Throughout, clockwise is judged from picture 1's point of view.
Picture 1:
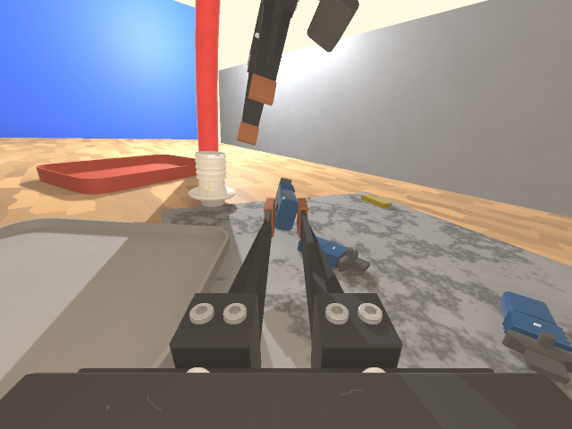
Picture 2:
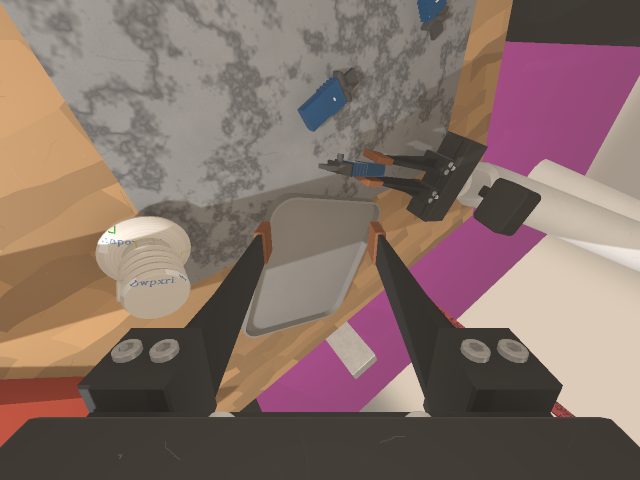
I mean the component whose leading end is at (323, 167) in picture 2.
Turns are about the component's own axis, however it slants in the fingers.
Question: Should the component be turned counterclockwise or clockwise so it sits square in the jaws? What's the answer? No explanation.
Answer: counterclockwise
